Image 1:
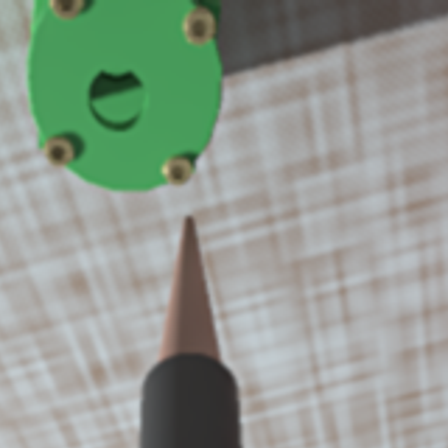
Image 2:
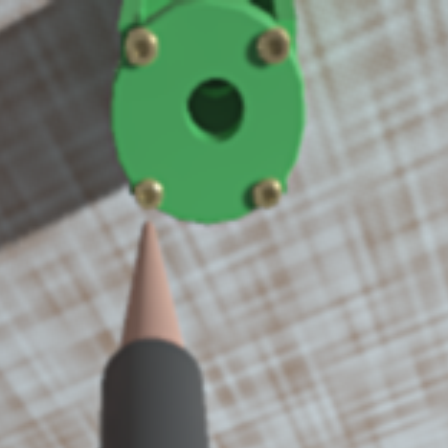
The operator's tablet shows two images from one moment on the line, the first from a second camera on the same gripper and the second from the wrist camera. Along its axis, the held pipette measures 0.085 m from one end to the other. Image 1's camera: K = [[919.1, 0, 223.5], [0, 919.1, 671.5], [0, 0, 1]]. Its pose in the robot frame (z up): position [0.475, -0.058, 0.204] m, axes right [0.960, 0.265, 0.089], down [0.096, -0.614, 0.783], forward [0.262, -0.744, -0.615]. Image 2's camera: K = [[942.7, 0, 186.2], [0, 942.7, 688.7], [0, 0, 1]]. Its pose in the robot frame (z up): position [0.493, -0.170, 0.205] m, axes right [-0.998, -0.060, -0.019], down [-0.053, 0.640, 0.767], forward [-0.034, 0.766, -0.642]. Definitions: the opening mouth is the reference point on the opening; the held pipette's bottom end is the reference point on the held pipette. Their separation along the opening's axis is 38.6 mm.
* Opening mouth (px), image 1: [117, 99]
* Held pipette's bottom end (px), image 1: [188, 221]
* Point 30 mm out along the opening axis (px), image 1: [121, 186]
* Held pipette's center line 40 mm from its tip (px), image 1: [190, 404]
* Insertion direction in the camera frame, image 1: [-0.09, -0.78, 0.62]
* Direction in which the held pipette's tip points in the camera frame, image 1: [-0.03, -0.79, 0.61]
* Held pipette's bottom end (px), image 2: [147, 227]
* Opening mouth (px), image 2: [215, 111]
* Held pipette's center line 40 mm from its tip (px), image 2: [152, 394]
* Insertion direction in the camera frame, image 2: [0.02, -0.77, 0.64]
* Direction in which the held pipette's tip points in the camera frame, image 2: [-0.04, -0.75, 0.66]
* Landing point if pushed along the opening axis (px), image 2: [159, 116]
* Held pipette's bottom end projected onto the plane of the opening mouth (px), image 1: [173, 105]
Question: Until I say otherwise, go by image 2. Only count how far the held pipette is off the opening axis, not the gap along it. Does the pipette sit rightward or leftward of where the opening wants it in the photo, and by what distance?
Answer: Leftward, 8.7 mm
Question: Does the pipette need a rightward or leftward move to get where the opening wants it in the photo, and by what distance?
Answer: Rightward, 8.7 mm
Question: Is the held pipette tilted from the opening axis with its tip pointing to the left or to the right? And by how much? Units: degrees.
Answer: Left, 3 deg
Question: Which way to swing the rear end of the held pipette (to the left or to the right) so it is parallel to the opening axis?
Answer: Left
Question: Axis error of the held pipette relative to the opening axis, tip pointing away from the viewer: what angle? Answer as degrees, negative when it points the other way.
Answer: 1
